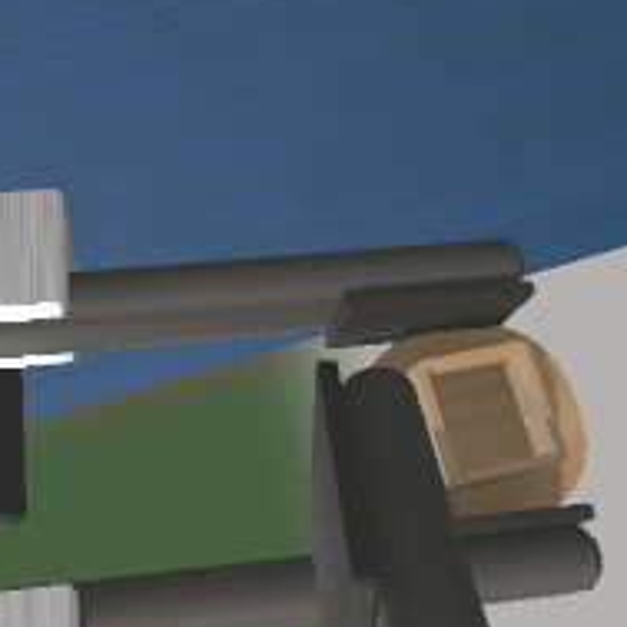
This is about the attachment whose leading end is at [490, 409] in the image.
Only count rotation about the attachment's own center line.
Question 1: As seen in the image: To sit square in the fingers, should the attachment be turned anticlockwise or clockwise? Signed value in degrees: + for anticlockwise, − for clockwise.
-6

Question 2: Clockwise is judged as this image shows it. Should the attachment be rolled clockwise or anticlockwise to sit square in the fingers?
clockwise
